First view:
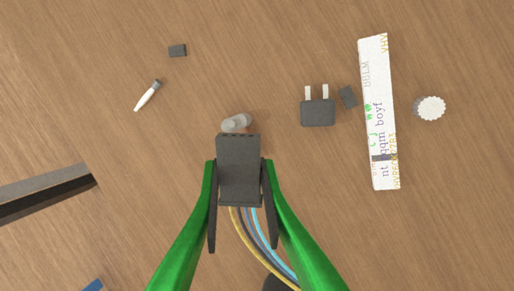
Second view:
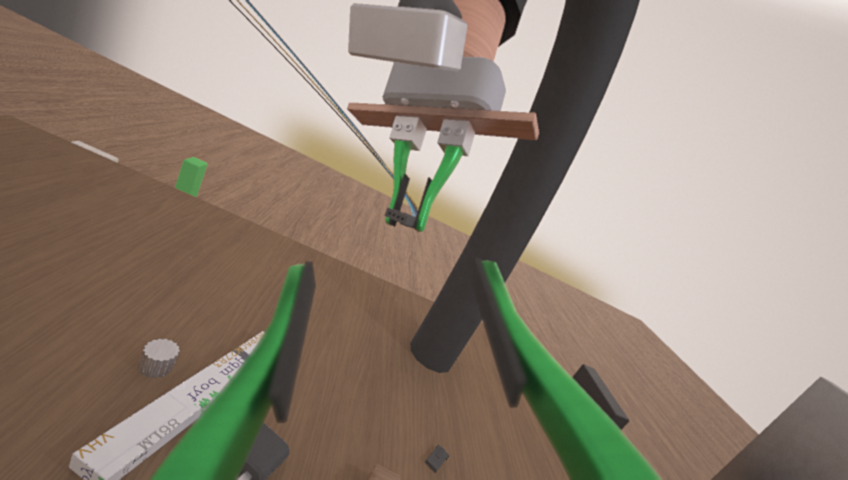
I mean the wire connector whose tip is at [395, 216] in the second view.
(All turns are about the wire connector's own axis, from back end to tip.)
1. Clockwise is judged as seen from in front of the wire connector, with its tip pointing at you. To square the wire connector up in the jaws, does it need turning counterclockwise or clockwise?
counterclockwise

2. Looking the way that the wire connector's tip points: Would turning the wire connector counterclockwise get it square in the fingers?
no

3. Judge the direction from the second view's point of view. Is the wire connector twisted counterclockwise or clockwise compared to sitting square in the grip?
clockwise
